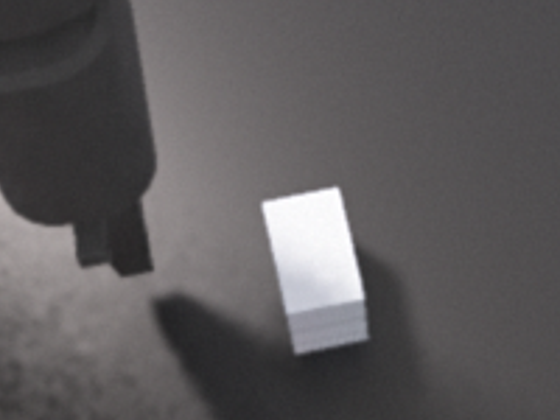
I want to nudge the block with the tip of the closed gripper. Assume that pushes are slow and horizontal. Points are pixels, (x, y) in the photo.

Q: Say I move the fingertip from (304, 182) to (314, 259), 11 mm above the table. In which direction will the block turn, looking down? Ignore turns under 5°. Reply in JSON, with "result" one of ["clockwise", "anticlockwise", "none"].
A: {"result": "none"}
